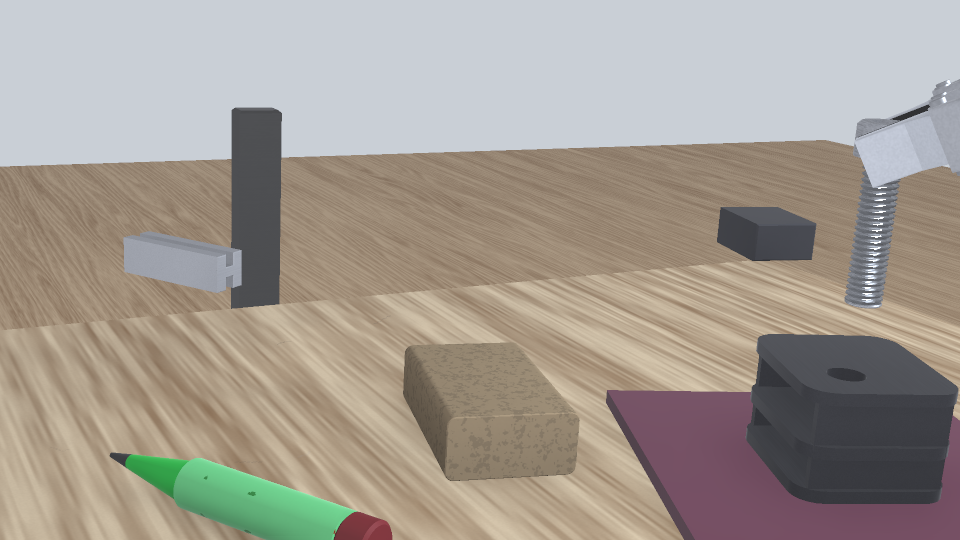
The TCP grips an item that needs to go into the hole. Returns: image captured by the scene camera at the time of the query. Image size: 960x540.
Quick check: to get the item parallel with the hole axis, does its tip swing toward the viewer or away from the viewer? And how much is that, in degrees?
0.1° toward

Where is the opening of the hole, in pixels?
[846, 374]

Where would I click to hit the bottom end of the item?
[862, 303]

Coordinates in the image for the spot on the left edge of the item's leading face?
[844, 301]

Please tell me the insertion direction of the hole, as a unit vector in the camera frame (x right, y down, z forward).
[-0.06, 0.96, 0.26]

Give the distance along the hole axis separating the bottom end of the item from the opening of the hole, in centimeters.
2.4

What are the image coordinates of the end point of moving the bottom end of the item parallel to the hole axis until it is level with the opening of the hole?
[852, 374]

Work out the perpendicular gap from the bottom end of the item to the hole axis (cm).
0.2
